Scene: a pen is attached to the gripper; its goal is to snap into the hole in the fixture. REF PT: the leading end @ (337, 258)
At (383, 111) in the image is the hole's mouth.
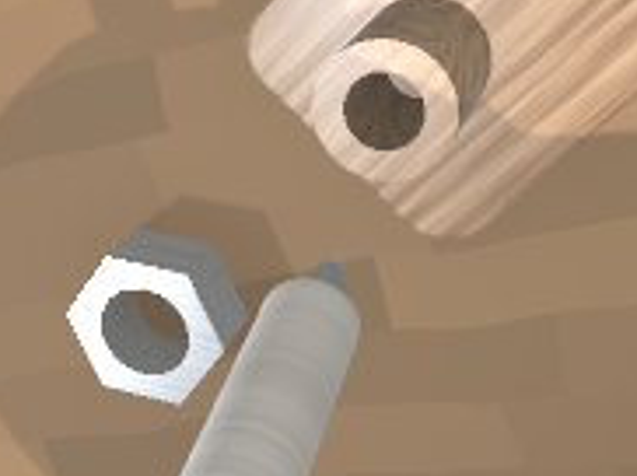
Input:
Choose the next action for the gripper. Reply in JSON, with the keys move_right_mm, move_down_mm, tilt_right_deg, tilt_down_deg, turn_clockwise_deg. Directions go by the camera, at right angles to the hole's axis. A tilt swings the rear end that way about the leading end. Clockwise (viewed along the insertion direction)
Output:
{"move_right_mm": -2.8, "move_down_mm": -7.2, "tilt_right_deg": -3, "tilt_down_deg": -8, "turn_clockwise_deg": 0}
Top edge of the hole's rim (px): (387, 71)
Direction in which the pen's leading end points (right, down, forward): [0.33, -0.52, 0.79]
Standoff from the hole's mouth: 32.4 mm
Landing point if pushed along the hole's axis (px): (400, 164)
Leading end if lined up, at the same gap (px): (317, 196)
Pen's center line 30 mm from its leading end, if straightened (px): (255, 380)
